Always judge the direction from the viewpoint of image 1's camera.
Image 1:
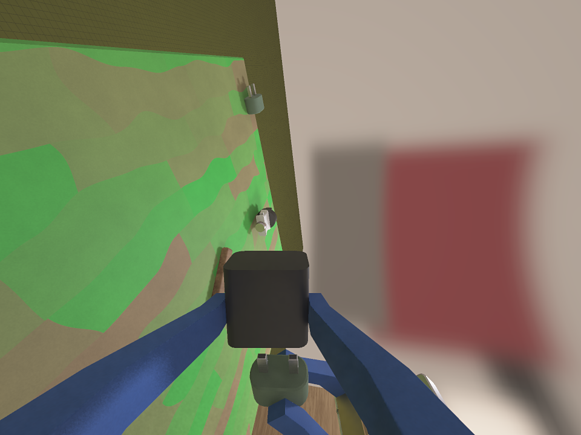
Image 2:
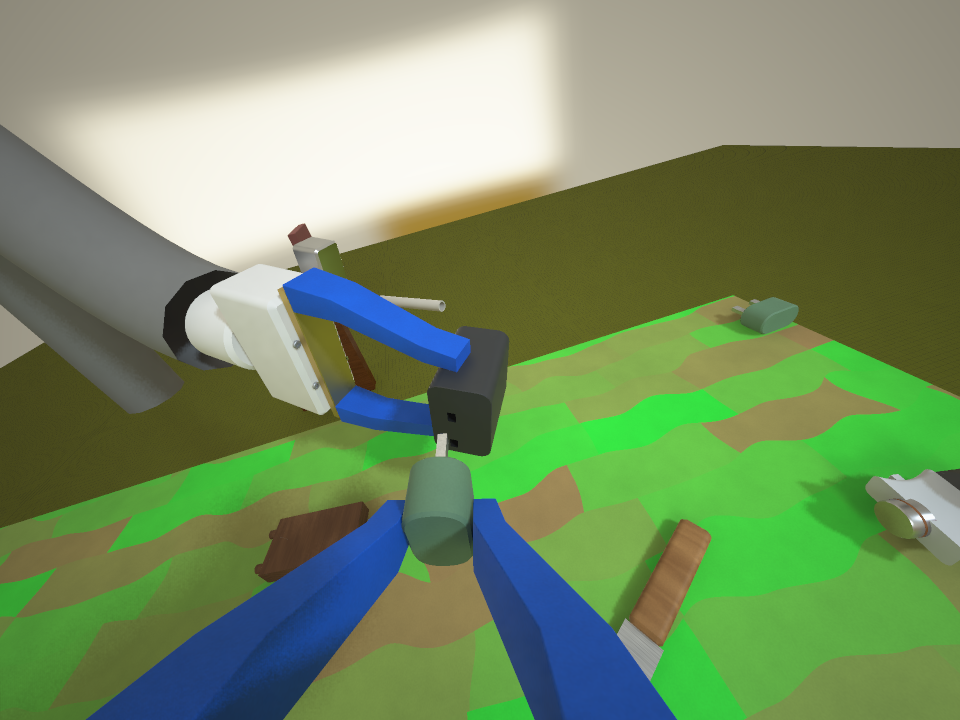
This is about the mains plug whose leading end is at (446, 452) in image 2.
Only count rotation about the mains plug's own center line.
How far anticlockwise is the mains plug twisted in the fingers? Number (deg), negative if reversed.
-3.5
